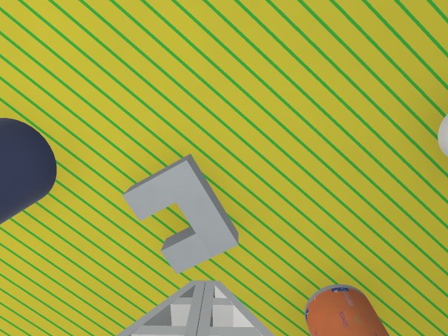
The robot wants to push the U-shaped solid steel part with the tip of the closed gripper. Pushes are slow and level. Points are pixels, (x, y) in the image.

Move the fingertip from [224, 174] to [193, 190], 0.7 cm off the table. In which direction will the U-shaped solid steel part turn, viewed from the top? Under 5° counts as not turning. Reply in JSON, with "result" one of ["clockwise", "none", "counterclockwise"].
{"result": "counterclockwise"}
